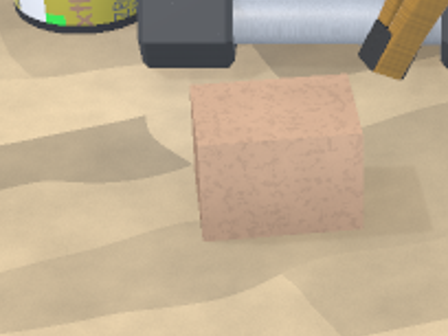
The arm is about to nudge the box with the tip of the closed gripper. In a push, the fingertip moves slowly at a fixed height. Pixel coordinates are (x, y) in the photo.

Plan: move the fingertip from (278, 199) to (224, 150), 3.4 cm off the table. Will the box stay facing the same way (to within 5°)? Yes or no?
No
